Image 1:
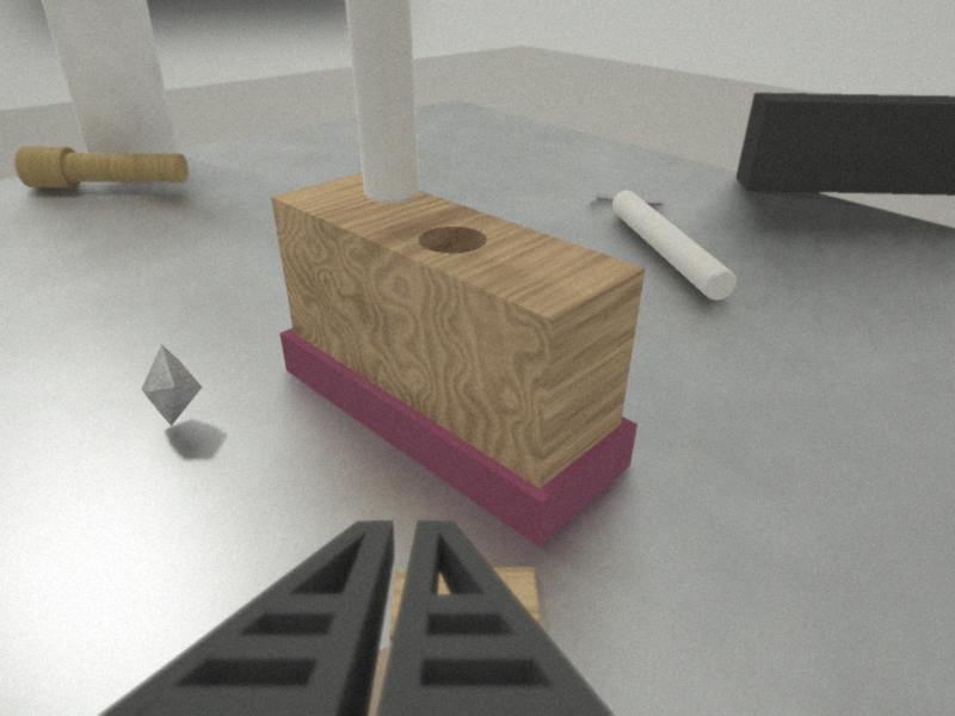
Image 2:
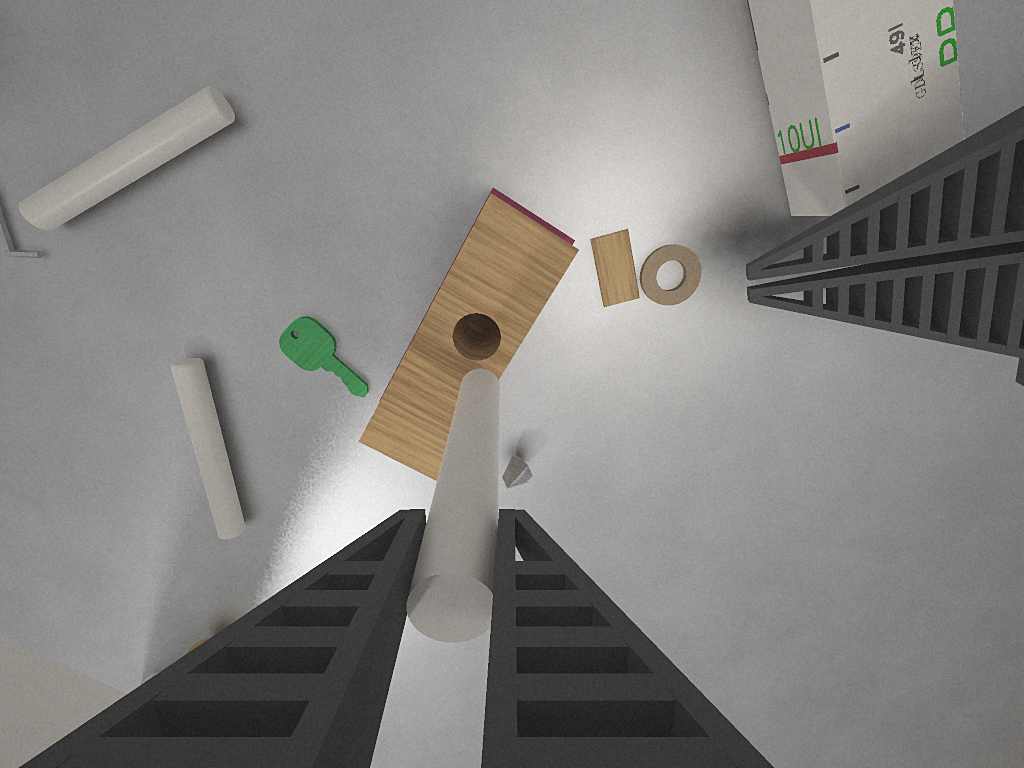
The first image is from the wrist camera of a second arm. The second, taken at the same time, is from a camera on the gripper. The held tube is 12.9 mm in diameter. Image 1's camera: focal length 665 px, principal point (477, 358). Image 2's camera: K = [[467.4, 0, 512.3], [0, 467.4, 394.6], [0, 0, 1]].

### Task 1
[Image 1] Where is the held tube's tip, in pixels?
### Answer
(392, 194)

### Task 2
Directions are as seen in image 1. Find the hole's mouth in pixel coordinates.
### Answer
(452, 239)

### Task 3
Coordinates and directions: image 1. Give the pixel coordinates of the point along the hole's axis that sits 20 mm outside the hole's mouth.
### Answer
(451, 156)

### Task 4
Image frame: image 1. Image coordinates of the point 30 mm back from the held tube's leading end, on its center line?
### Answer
(382, 55)

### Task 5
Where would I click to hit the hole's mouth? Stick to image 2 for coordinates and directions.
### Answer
(476, 337)

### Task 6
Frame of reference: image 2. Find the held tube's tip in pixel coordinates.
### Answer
(480, 386)

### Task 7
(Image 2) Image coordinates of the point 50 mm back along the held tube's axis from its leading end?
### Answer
(471, 457)

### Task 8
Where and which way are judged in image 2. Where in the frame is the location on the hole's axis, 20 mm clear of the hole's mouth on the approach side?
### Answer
(472, 352)

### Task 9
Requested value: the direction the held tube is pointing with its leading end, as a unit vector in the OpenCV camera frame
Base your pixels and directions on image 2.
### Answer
[-0.02, -0.35, 0.94]

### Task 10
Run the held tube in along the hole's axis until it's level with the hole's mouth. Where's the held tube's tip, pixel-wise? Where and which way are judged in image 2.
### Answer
(482, 376)

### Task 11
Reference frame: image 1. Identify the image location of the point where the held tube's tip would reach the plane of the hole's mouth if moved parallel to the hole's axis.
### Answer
(394, 236)

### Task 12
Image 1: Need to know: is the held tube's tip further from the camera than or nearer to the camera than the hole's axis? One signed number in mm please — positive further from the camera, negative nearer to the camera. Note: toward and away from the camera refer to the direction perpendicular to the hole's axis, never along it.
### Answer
3

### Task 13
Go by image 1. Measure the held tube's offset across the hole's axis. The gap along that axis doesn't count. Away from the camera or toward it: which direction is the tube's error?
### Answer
Away from the camera.

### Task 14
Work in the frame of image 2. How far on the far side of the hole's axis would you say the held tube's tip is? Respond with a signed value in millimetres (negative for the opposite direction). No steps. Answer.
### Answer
13

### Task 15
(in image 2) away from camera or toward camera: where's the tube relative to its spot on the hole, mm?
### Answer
away from camera, 13 mm
